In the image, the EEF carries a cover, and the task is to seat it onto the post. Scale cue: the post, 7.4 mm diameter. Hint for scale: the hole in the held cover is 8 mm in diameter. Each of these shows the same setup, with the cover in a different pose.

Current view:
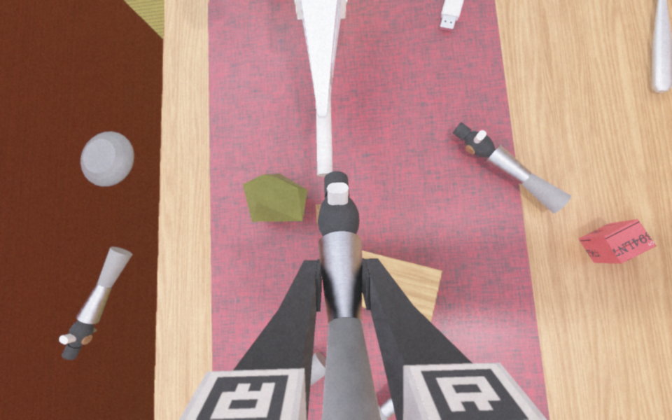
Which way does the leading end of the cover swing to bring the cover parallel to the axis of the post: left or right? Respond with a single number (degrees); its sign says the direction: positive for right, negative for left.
1.1
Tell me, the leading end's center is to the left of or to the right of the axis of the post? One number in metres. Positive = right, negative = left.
0.0052
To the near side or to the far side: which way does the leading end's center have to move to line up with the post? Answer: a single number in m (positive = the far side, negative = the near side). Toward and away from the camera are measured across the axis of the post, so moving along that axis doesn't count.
0.0030
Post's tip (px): [325, 175]
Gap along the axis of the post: 0.0029 m

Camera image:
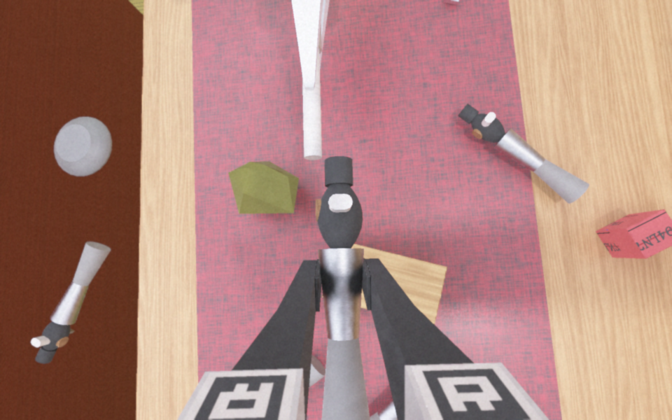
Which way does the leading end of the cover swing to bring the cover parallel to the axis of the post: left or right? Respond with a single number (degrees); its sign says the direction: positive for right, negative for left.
-0.2
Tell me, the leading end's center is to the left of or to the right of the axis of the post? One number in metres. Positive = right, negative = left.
0.0105
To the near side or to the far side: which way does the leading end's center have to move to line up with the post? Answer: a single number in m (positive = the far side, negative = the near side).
0.0005
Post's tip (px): [313, 157]
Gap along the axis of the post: 0.0013 m

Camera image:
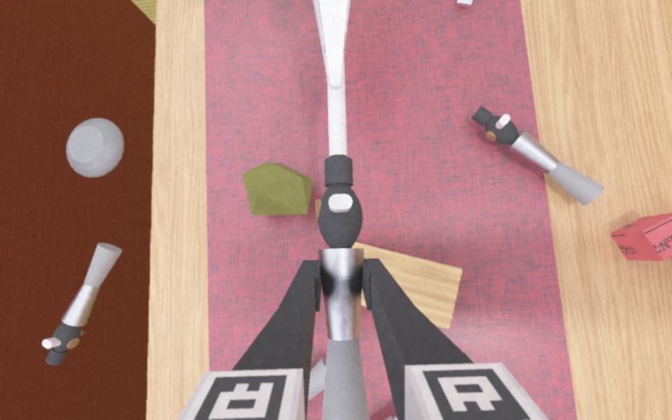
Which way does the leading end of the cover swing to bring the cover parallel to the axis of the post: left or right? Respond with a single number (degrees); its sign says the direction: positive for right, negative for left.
0.0
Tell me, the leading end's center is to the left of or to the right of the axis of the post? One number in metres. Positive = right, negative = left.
0.0000
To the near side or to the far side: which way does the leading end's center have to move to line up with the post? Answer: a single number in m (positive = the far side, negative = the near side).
0.0000
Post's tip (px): [338, 156]
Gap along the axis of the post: 0.0013 m

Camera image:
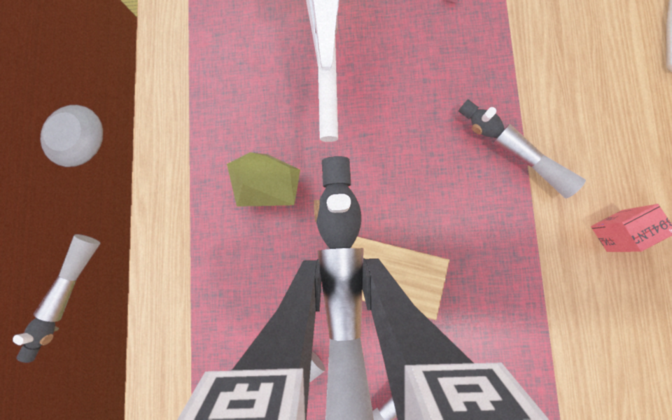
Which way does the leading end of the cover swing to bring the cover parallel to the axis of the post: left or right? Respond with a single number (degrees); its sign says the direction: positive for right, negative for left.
1.4
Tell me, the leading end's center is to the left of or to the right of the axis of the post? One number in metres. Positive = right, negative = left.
0.0025
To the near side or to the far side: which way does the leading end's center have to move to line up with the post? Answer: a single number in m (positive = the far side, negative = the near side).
-0.0035
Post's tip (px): [328, 138]
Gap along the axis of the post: 0.0079 m

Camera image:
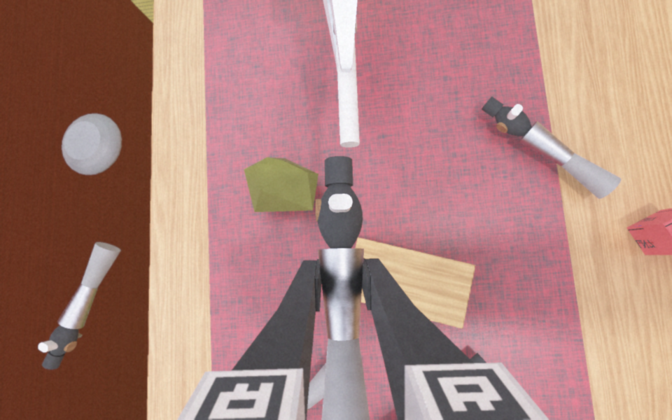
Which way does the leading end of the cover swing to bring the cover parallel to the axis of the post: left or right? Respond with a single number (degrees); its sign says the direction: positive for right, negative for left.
-0.5
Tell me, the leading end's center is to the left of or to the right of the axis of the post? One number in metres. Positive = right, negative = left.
-0.0049
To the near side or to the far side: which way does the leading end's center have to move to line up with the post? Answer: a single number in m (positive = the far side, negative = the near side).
-0.0104
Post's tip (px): [349, 144]
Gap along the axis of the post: 0.0030 m

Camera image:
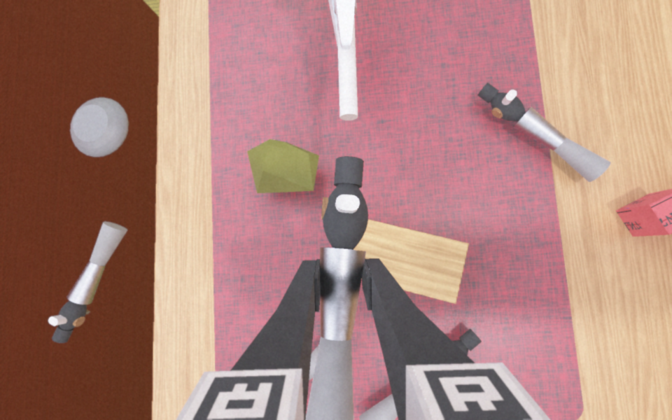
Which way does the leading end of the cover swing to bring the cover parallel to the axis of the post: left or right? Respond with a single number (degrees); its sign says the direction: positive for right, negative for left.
-6.1
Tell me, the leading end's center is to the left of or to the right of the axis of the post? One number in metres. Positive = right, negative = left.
-0.0002
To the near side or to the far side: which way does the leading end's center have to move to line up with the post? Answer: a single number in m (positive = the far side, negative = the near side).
-0.0020
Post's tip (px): [348, 117]
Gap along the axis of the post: 0.0177 m

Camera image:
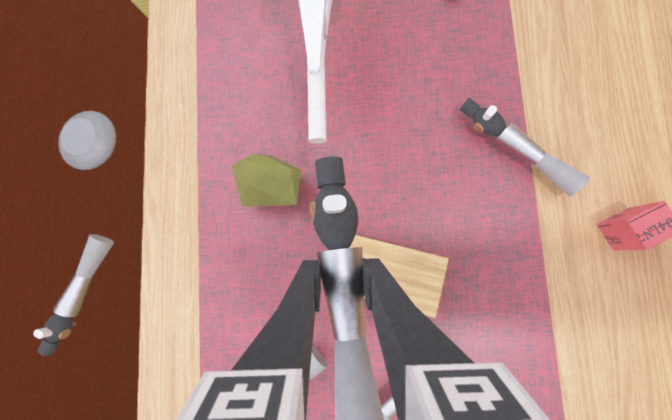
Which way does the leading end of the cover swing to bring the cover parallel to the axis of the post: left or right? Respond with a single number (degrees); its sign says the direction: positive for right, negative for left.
5.2
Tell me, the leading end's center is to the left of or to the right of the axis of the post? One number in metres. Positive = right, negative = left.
0.0044
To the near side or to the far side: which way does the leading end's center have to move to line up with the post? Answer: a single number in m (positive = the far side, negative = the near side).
0.0021
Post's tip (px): [317, 140]
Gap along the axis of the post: 0.0092 m

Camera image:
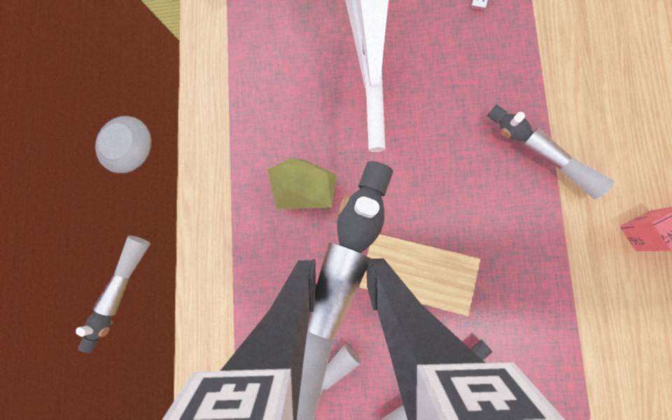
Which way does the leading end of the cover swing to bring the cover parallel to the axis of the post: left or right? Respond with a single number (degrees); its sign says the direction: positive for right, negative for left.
-21.7
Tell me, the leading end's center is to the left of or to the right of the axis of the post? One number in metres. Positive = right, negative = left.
0.0011
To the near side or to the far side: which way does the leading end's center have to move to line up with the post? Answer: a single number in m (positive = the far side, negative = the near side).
0.0120
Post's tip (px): [376, 149]
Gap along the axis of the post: 0.0111 m
